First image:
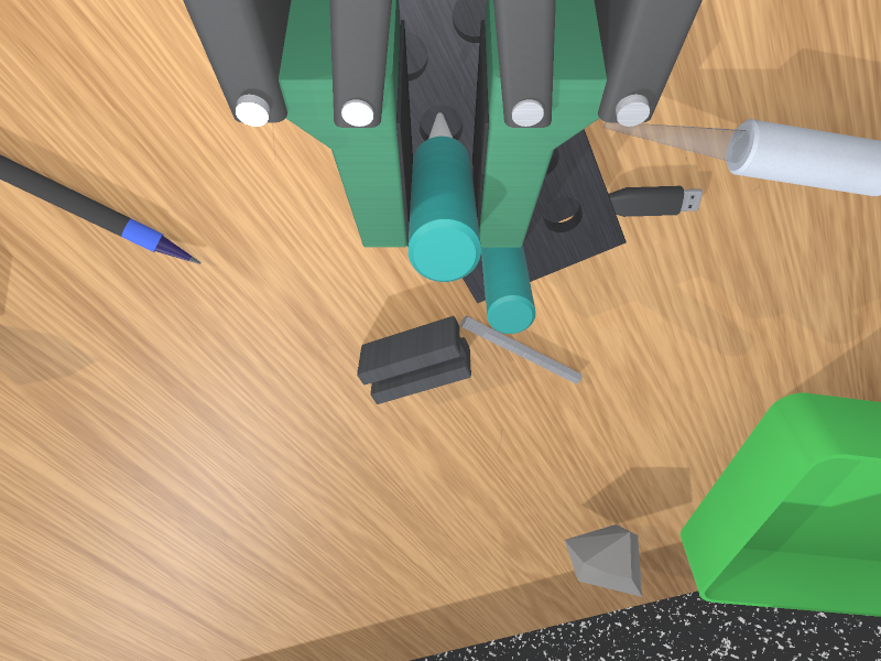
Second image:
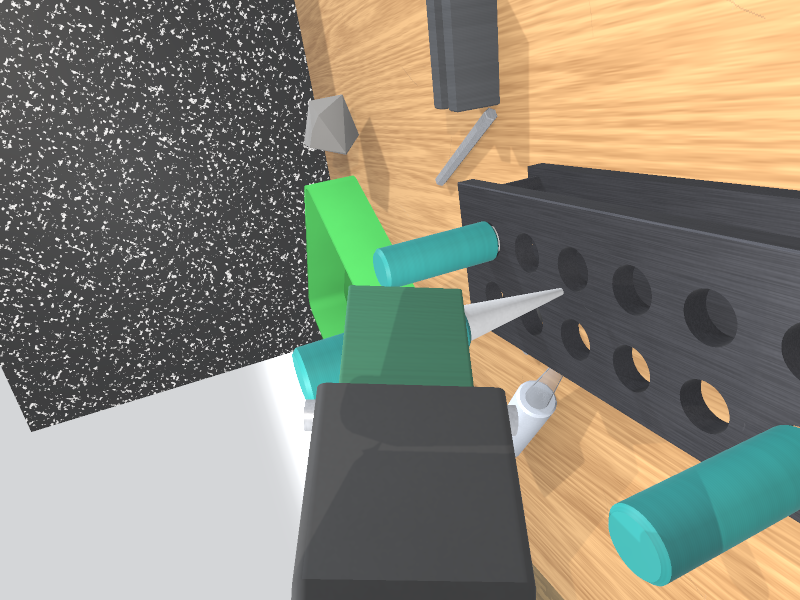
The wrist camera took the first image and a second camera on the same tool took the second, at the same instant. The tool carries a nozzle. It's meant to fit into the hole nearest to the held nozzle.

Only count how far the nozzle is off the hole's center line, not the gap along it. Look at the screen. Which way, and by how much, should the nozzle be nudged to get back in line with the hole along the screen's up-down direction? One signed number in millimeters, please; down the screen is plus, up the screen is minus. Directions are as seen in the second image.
-4.5 mm
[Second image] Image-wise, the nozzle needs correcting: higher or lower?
Higher
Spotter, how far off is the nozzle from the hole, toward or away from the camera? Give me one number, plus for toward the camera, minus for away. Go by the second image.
+3.8 mm
